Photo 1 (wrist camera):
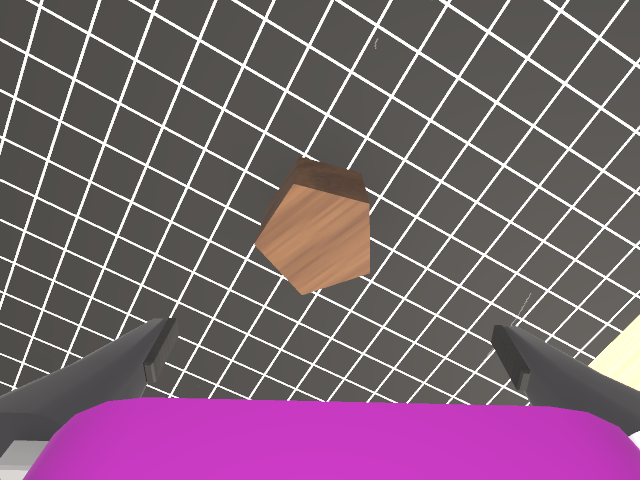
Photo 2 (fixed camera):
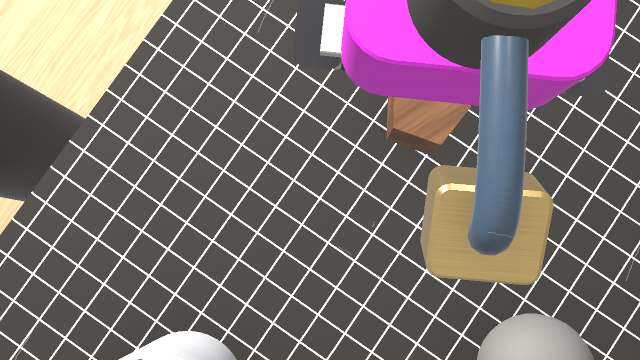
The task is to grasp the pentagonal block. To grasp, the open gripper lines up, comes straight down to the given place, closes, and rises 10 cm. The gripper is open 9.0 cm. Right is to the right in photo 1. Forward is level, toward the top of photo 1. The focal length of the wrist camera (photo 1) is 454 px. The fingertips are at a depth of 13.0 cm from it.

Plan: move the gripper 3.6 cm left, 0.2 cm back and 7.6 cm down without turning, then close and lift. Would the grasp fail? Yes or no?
Yes

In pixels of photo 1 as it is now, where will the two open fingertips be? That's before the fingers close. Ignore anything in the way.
[149, 230] and [353, 234]
